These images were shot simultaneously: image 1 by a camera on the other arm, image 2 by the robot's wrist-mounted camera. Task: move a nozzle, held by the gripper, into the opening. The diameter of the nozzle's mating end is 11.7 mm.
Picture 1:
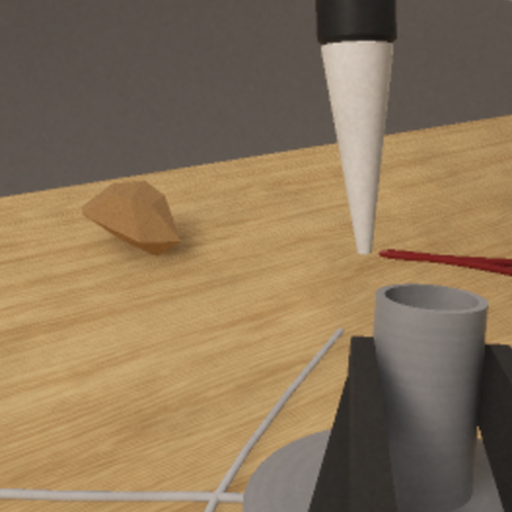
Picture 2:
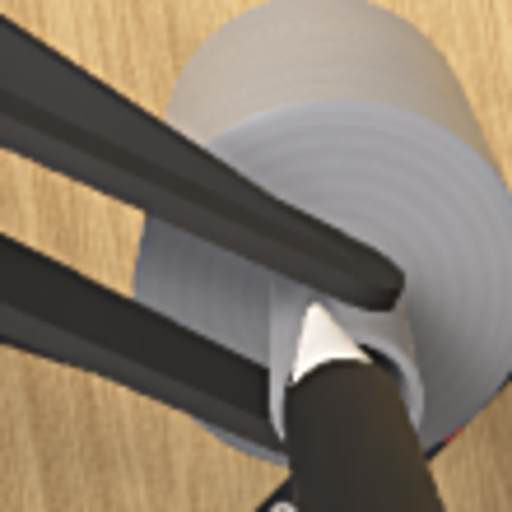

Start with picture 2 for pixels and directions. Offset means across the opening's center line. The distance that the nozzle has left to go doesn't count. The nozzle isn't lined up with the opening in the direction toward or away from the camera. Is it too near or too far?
Too near
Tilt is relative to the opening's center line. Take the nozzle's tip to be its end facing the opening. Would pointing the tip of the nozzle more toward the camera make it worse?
No
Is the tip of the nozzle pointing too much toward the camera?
No
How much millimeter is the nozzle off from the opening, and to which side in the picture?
2.8 mm to the left
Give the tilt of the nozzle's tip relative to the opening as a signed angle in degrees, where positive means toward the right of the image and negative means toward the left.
-3.4°
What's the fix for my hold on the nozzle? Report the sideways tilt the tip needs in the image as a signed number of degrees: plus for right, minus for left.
3.4°
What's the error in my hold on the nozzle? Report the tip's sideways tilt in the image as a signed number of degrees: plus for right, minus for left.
-3.4°
